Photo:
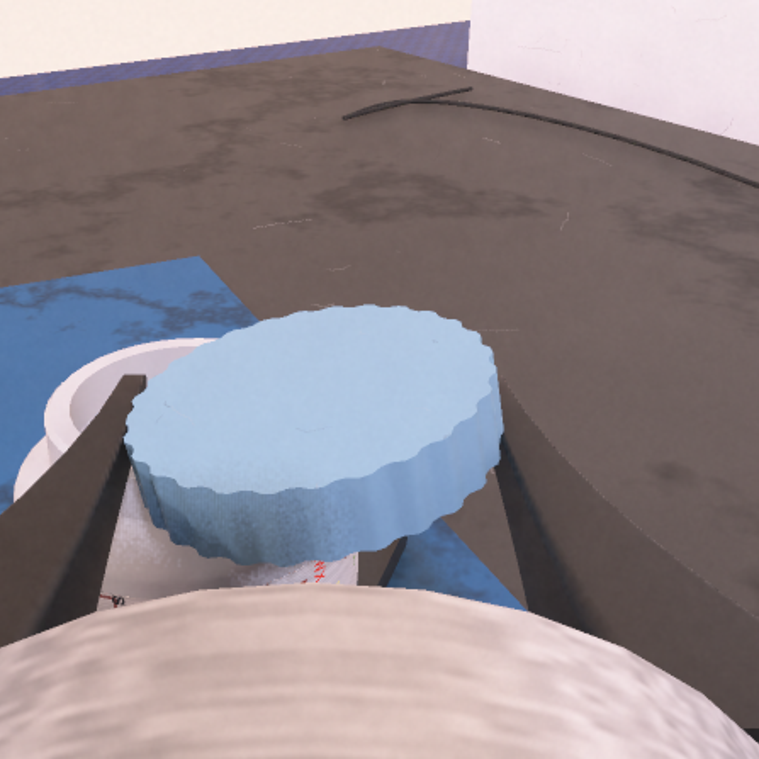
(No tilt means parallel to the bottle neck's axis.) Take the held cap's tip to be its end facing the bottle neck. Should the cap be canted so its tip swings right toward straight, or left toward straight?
Left

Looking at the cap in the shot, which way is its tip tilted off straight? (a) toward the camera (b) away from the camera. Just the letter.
a

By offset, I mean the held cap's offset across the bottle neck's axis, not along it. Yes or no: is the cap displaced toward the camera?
Yes

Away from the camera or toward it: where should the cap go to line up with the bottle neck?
Away from it

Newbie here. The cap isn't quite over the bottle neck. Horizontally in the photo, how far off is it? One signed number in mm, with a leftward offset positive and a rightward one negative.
-22.9 mm

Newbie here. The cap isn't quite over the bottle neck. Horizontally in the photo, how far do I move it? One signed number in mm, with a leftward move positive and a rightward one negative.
+22.9 mm
